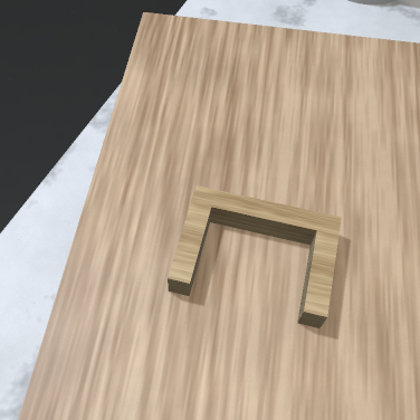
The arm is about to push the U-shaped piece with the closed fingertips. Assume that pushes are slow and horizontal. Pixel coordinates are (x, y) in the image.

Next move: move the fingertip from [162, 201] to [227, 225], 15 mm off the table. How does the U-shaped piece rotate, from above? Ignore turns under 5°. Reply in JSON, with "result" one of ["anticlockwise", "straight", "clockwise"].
{"result": "straight"}

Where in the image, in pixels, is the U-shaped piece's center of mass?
[258, 241]

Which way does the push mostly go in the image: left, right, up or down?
right
